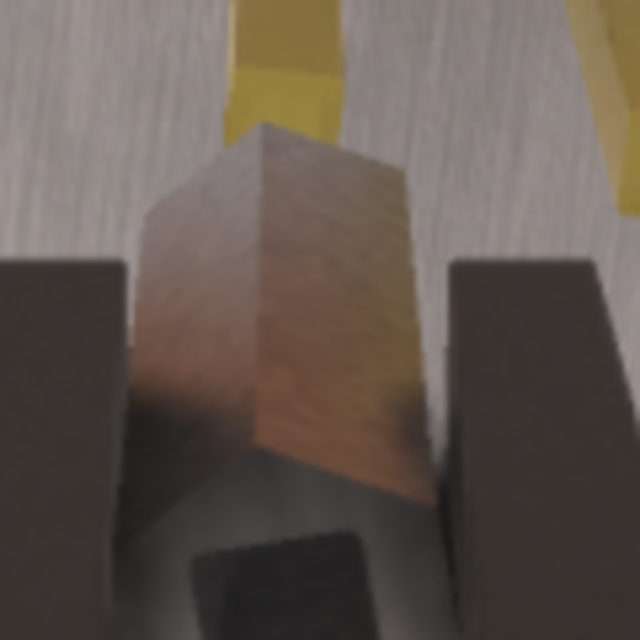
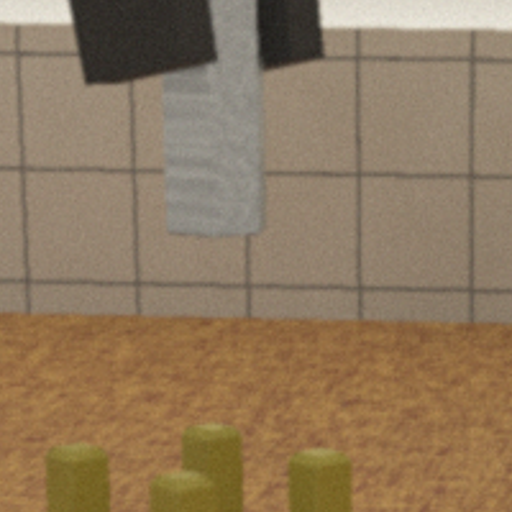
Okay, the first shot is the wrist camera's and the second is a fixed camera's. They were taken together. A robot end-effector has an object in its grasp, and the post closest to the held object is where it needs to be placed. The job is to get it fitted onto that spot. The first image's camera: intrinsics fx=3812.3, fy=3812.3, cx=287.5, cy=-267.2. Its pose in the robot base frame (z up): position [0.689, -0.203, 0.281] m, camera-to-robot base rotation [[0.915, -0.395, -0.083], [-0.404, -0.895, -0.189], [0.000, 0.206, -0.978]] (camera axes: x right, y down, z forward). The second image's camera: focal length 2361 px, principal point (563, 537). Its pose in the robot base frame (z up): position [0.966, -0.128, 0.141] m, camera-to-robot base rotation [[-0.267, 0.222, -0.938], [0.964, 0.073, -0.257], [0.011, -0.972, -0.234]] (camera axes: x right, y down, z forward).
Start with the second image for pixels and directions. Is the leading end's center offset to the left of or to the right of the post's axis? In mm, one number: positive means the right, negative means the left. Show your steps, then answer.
Leading end at (217, 231), post at (211, 426)
Gap along the axis ≈ 27.7 mm
Pushed straight on, it lands at (221, 428)
Its miss has a component of 10.2 px to the right
Scale that way ≈ 7.16 px/mm
Offset = 10.2 / 7.16 = 1.4 mm
Answer: +1.4

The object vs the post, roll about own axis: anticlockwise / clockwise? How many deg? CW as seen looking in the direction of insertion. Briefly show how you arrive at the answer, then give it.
Across its leading end, its midline runs from (177, 228) to (257, 234)
Matched to the post, that would run from (187, 227) to (247, 236)
So it's rolled about 16° anticlockwise
Answer: anticlockwise, 16°

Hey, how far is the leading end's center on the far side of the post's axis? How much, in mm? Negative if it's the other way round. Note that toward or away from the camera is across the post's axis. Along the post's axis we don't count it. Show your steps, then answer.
The second image: leading end at (217, 231), post at (211, 426)
The first image: leading end at (287, 261), post at (283, 132)
Let g be the gap along the axis, d the offset away from the second image's camera, and s the offset to the right in the second image
s ≈ 1.4 mm
In the second image it looks 26.8 mm out along the axis: 0.98 g + 0.19 d = 26.8
In the first image it looks 0.2 mm across the axis (right is positive): -0.67 d - 0.74 s = 0.2
Solving: g = 27.7 mm, d = -1.8 mm
Answer: -1.8
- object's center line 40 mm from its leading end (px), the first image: (287, 619)
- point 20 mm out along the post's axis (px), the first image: (283, 254)
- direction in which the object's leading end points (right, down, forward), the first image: [0.00, -0.21, 0.98]
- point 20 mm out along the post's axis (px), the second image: (208, 285)
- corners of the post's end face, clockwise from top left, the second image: (185, 426), (215, 421), (237, 426), (207, 431)
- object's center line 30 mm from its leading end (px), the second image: (212, 8)
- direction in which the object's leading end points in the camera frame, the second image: [-0.01, 0.97, 0.23]
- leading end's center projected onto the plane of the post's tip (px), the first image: (287, 91)

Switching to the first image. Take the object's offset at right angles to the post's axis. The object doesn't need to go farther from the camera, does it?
Yes, it does.

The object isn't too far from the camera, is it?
No, it isn't.
